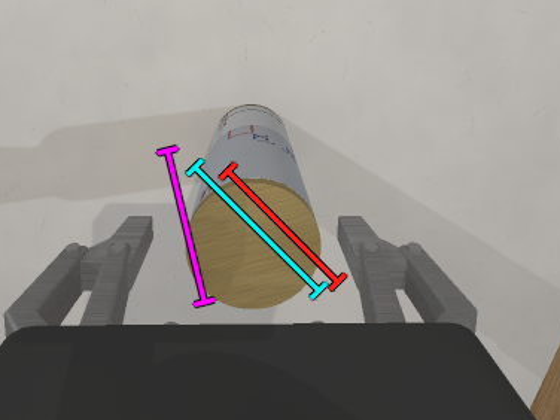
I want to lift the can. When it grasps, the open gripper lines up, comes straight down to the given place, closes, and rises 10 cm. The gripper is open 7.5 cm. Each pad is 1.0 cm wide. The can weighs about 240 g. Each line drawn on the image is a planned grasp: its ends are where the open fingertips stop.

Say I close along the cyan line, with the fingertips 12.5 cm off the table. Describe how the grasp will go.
It's held firmly, and lifts cleanly.
